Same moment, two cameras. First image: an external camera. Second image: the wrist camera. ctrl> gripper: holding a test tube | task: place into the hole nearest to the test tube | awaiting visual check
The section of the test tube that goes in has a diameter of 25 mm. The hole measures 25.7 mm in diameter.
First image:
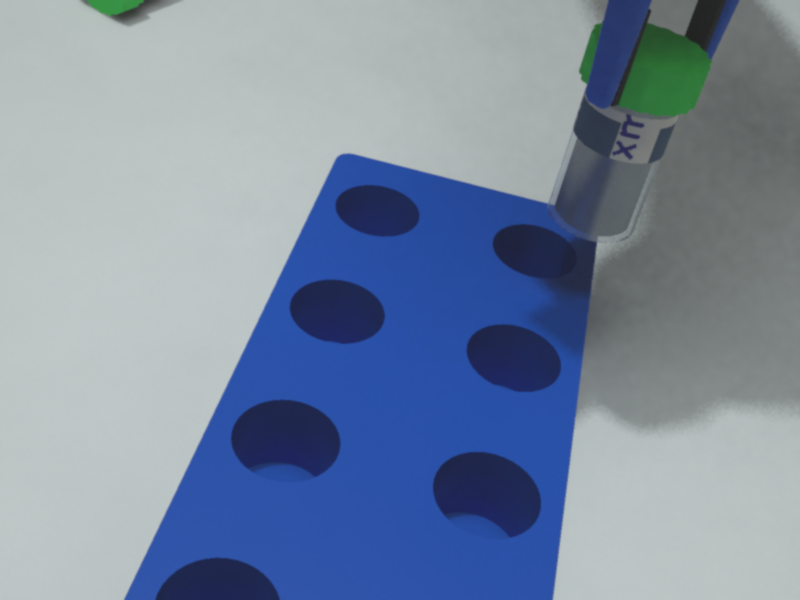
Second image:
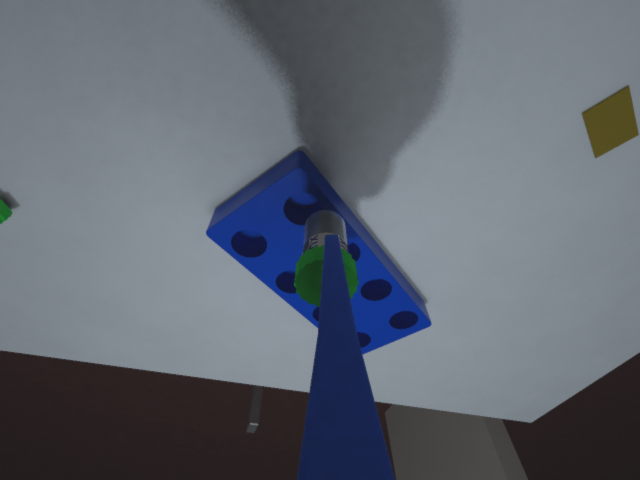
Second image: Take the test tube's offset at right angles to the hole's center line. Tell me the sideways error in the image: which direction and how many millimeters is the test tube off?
Right, 14 mm

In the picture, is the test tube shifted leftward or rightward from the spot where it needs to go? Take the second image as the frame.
It's shifted rightward.

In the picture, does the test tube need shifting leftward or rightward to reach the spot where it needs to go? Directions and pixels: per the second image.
It needs shifting leftward.

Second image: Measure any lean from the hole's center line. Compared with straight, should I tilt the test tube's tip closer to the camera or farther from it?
Closer to the camera.

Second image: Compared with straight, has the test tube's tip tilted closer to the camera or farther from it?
Farther from the camera.

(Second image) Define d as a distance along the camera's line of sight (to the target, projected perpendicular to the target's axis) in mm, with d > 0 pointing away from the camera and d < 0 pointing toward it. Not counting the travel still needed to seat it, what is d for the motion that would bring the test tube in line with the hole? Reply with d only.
1
